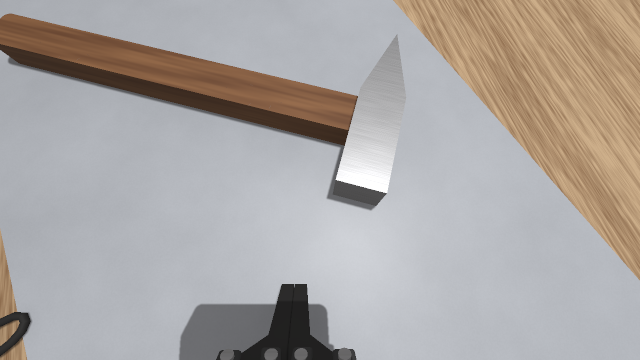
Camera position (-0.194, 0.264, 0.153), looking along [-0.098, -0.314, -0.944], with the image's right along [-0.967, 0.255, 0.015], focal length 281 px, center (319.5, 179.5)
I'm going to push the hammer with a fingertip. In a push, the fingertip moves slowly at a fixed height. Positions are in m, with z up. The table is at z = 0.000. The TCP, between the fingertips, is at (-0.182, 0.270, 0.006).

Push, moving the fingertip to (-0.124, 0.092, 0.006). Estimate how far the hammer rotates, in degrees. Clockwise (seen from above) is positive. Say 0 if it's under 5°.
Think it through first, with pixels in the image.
The push goes from (294, 296) to (147, 40).
In the image, it goes mostly up.
The center of mass is at (344, 122). Projected to the push's height, it's at (343, 127).
The push's line passes left of the center of mass.
Pushing up, left of the center of mass, turns it clockwise.
Answer: 16
